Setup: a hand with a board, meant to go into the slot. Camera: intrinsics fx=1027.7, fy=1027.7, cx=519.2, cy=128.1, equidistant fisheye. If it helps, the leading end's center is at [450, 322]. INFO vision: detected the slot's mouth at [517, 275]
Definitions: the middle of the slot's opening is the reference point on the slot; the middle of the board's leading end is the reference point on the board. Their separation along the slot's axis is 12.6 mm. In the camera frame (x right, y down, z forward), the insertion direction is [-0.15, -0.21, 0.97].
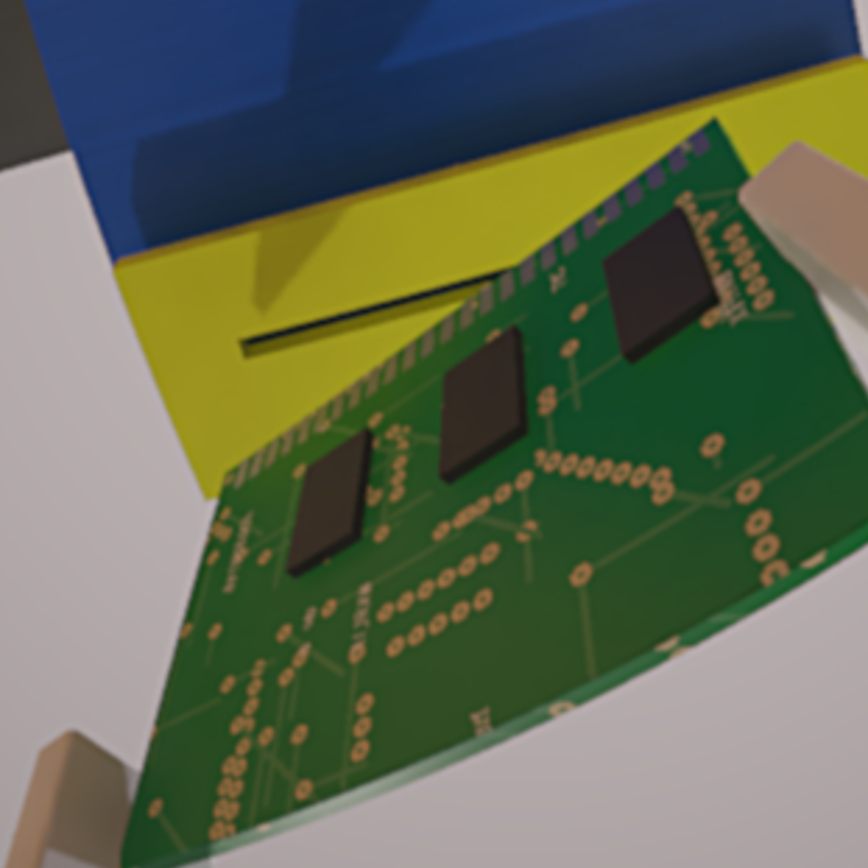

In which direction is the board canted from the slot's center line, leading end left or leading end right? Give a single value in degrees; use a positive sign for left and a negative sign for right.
-9.0

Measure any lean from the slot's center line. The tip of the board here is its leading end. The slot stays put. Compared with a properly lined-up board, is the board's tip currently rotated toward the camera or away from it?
The tip is rotated 7.6° toward the camera.

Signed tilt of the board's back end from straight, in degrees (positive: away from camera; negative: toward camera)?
+7.6°

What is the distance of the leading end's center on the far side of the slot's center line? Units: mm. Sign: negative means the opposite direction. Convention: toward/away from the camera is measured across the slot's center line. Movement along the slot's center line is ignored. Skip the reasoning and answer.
-3.0

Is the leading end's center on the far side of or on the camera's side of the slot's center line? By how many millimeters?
camera's side, 3.0 mm

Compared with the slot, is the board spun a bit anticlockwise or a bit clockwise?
anticlockwise

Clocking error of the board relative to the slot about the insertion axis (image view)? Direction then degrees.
CCW 26.8 deg
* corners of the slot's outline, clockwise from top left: [238, 339], [781, 186], [784, 206], [246, 359]
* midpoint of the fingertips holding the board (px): [436, 569]
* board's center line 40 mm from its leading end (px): [433, 753]
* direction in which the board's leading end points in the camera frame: [-0.03, -0.38, 0.93]
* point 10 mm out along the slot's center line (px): [534, 316]
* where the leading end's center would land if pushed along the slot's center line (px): [438, 268]
